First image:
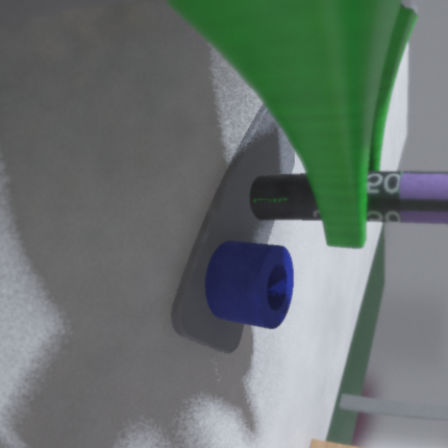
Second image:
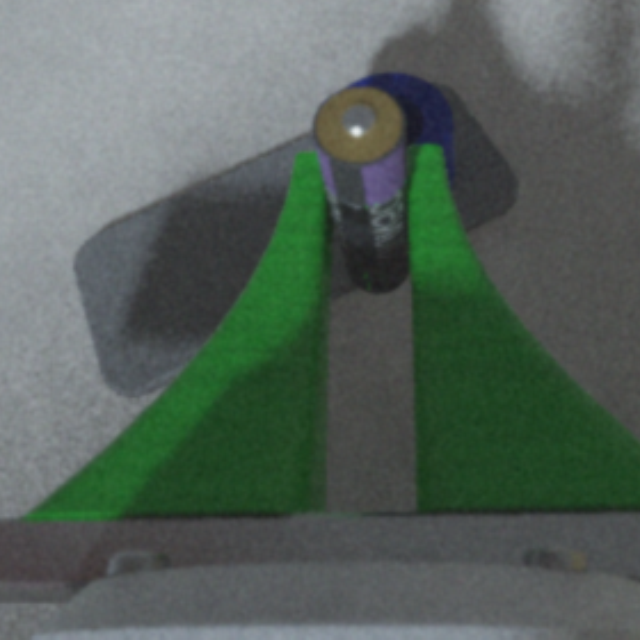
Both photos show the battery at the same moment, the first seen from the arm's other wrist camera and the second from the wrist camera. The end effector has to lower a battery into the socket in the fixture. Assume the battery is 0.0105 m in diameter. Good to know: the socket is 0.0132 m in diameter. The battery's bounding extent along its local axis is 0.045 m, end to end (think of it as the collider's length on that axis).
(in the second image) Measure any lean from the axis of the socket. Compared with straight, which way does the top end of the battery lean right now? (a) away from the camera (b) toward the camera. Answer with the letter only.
b
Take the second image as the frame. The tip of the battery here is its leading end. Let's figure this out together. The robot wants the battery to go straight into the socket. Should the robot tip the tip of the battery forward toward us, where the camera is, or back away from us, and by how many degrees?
Forward toward us, 5 degrees.
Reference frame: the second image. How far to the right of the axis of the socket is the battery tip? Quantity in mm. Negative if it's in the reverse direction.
-5
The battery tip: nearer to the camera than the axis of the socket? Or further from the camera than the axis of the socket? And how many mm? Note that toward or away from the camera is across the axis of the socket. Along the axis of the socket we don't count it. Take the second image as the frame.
Nearer, 27 mm
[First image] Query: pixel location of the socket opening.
(277, 287)
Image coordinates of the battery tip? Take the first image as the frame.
(260, 197)
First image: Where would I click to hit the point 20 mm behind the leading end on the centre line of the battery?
(340, 196)
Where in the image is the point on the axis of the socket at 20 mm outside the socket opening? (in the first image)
(346, 296)
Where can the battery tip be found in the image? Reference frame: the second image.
(378, 262)
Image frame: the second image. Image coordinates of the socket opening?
(387, 123)
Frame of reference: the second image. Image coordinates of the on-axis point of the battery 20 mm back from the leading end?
(371, 211)
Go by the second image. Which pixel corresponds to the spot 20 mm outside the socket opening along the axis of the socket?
(376, 52)
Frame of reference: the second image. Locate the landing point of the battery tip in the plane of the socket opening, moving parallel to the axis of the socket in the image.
(379, 264)
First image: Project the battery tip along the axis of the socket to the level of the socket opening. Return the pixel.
(258, 197)
